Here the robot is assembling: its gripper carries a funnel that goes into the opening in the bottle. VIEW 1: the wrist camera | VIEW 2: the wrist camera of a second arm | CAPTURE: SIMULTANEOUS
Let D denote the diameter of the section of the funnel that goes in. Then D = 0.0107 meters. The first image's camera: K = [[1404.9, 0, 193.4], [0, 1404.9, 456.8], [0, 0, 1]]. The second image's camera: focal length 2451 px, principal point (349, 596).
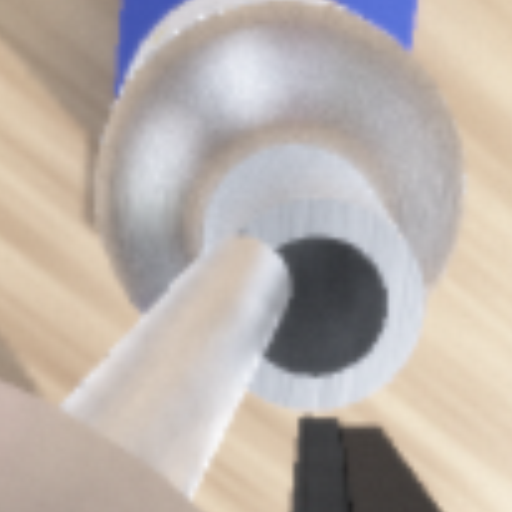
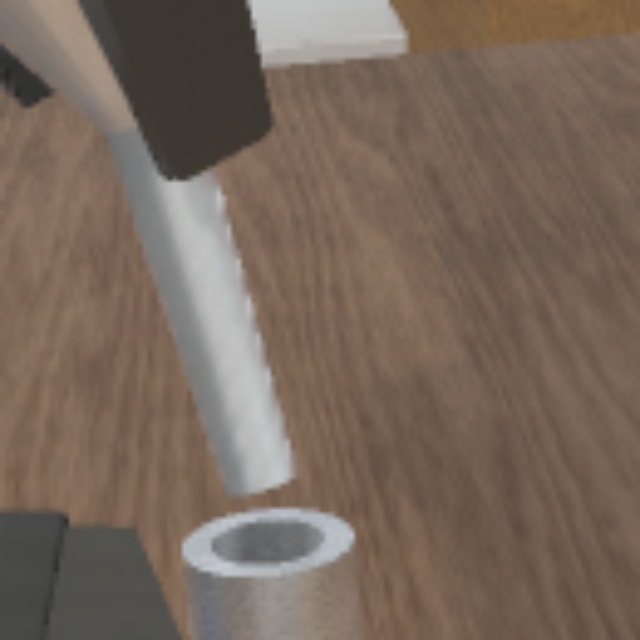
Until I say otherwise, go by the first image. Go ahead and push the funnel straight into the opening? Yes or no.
No. Swing the funnel's tail end 15 degrees right and 5 degrees up in the image, pivoting on its leading end. Move the funnel 6.7 mm right and 3.1 mm down in the image. Then guide it straight in.
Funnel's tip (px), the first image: (241, 284)
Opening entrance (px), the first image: (315, 307)
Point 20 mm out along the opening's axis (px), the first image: (337, 376)
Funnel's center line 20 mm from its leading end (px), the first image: (178, 375)
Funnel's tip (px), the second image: (262, 484)
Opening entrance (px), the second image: (267, 542)
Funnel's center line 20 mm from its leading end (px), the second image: (211, 315)
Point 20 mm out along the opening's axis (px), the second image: (251, 373)
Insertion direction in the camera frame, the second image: [0.07, 0.91, 0.41]
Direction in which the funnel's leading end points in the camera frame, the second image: [0.28, 0.93, 0.23]
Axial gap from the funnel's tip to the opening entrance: 4.1 mm
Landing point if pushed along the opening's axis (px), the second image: (265, 517)
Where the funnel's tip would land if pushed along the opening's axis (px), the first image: (239, 273)

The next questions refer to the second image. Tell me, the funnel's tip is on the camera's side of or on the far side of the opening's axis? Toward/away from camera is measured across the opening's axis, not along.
Far side
